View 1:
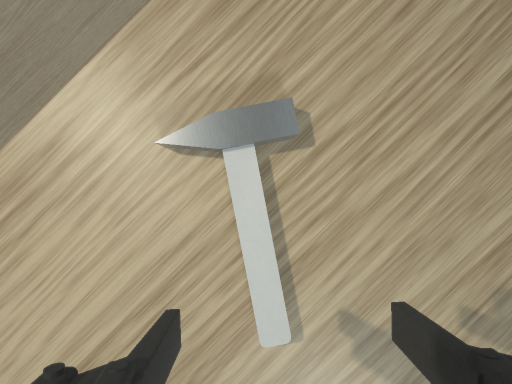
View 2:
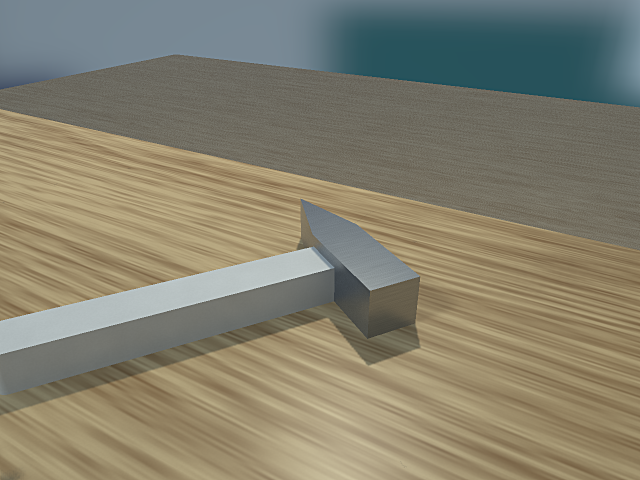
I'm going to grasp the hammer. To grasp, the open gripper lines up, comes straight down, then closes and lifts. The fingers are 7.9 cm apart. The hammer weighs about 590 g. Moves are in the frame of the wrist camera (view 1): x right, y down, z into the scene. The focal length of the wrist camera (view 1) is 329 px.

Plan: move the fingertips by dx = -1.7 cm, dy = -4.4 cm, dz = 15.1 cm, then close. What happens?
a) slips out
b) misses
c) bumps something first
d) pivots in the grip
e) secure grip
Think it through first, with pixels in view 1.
Open fingertips: [201, 200] and [296, 198]
Their height above the table: 0.6 cm
Way in: clear.
The fingers overlap it by 1.5 cm from their tips.
Width at the pads: 2.7 cm
Once gripped, the pads press on it about 10° from head-on.
Weight: about 590 g
Center of mass: [241, 139], 4.9 cm horizontally from the middle of where it's gripped
That's more twist than the pads can resist.
Answer: d

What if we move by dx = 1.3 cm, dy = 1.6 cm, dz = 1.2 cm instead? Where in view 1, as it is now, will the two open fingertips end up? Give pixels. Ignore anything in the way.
[219, 353] and [411, 347]

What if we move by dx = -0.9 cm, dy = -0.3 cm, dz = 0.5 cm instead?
[160, 316] and [364, 309]

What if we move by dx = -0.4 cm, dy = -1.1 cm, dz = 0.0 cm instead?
[170, 298] and [381, 291]

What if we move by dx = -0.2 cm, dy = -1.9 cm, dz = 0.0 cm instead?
[174, 277] and [385, 271]

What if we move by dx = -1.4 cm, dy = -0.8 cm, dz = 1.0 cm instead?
[152, 299] and [348, 293]

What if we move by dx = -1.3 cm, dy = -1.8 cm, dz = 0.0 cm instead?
[144, 280] and [355, 273]
